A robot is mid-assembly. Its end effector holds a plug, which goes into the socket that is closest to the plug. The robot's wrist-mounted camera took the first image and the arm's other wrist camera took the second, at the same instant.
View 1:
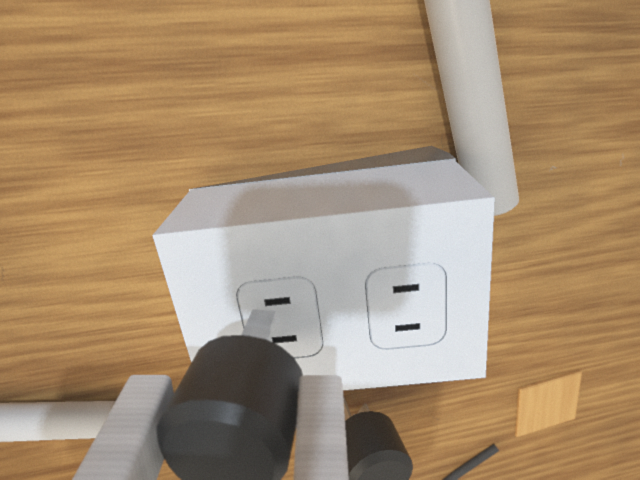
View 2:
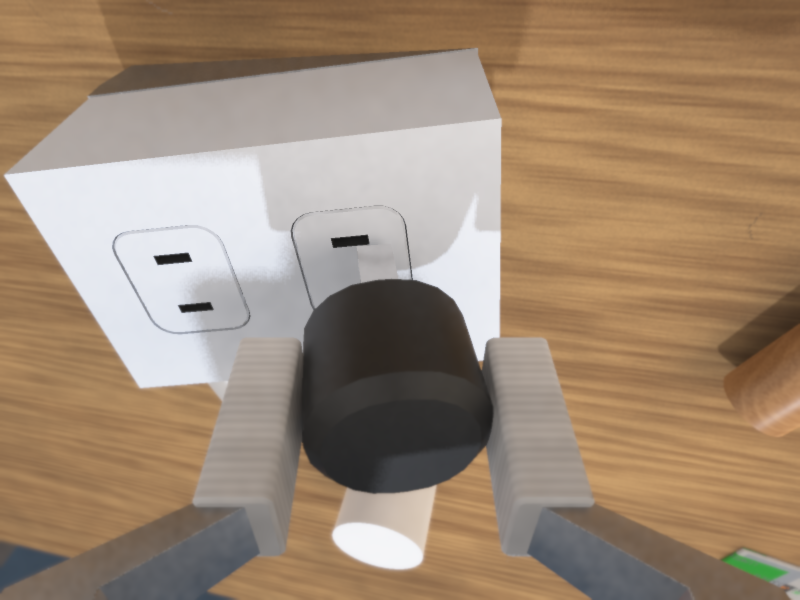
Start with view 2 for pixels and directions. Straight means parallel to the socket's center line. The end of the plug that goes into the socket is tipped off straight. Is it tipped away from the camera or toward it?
away
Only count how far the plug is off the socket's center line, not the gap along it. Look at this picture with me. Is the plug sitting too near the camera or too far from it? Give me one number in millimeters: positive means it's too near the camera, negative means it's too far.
+1.2 mm
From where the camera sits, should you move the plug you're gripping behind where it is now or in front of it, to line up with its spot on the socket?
Behind
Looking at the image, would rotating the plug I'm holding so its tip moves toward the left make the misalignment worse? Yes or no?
Yes
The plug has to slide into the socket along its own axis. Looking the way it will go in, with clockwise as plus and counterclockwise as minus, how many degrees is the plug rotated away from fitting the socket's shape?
+7°
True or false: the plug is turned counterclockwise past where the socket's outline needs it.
False
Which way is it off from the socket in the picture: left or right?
Right
